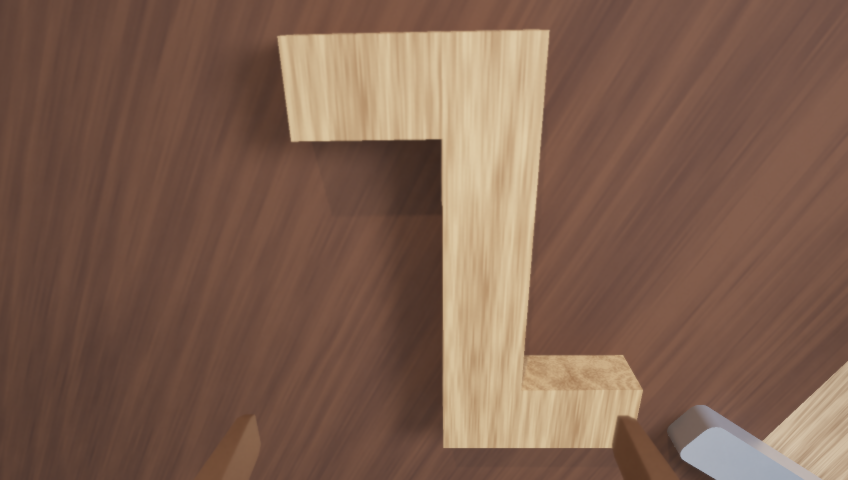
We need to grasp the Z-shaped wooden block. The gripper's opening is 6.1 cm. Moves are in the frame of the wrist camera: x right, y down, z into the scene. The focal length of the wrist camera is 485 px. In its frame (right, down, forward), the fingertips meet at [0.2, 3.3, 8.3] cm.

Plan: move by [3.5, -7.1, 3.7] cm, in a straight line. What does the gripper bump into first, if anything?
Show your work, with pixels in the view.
Path of the gripper's tip: [434, 430] to [574, 84]
Height above the table: 9.2 cm to 2.8 cm
Nothing is in the way.
Answer: Nothing

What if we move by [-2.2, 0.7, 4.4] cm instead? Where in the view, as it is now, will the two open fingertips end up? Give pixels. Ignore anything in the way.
[232, 389] and [463, 390]

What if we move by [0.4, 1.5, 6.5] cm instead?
[344, 396] and [545, 396]

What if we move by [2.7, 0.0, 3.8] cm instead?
[419, 369] and [664, 370]

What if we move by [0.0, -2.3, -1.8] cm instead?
[211, 310] and [669, 310]
